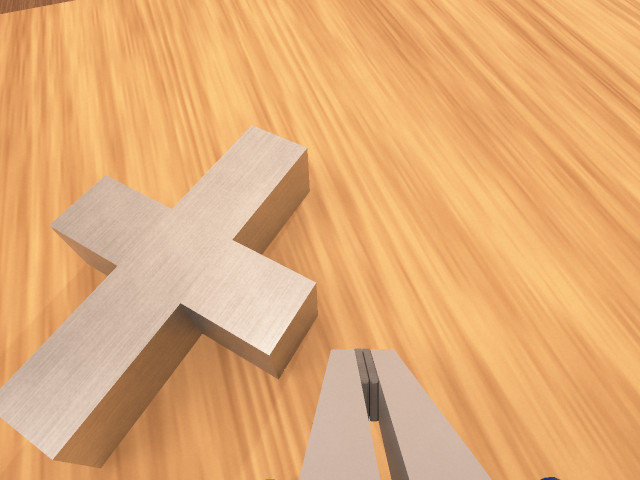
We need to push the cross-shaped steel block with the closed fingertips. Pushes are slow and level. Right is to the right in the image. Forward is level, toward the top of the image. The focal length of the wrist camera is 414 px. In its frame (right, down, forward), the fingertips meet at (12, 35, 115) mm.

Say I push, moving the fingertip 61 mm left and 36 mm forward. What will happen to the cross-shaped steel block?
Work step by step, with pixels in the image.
The push goes from (361, 365) to (169, 256).
In the image, it goes mostly left.
The center of mass is at (187, 271). Projected to the push's height, it's at (184, 266).
The push's line passes through the center of mass.
Pushing left, through the center of mass, slides it with almost no turn.
Answer: It slides along with almost no turn.
